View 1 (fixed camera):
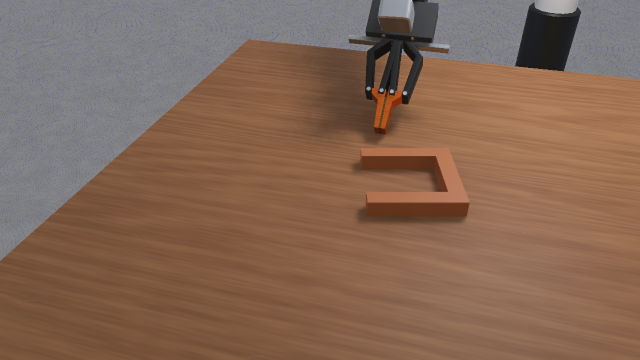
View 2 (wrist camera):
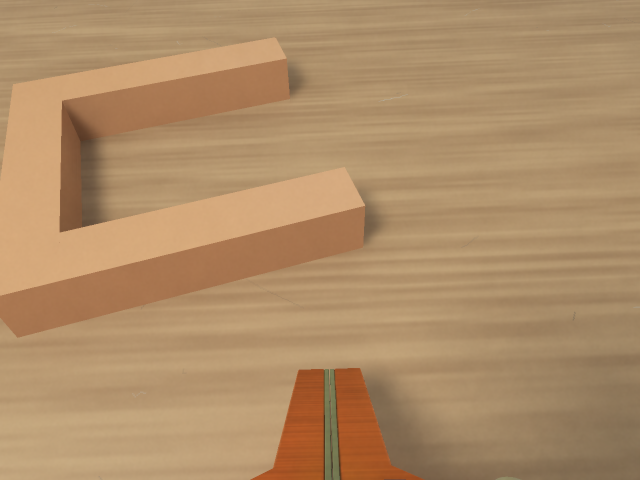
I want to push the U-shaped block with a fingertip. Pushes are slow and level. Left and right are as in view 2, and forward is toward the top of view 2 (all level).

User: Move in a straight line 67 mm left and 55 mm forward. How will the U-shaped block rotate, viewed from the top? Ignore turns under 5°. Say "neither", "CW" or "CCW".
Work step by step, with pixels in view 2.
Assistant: The push goes from (330, 411) to (83, 222).
In view 2, it goes mostly left.
The center of mass is at (140, 164). Projected to the push's height, it's at (138, 160).
The push's line passes below the center of mass.
Pushing left, below the center of mass, turns it clockwise.
Answer: CW

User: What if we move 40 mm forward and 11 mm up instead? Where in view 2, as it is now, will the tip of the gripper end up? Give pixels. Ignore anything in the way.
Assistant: (327, 232)
